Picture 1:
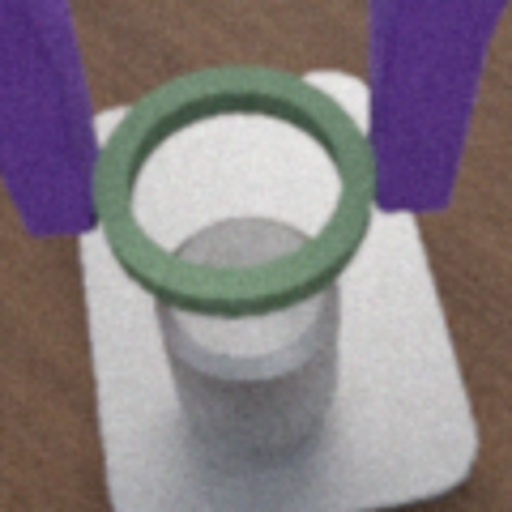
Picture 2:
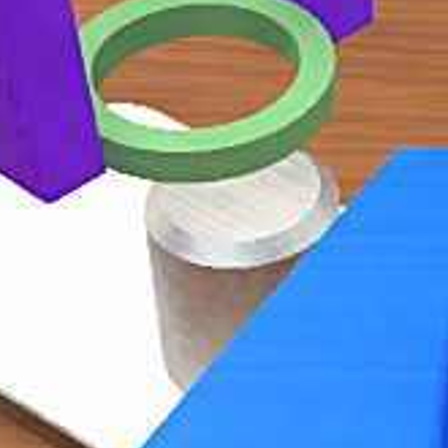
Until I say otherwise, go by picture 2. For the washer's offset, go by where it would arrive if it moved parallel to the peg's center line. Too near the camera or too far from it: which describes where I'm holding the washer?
Too far from it.
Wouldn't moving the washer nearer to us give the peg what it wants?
Yes
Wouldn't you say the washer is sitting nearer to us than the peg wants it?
No
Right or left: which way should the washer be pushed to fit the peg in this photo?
It should be pushed to the right.
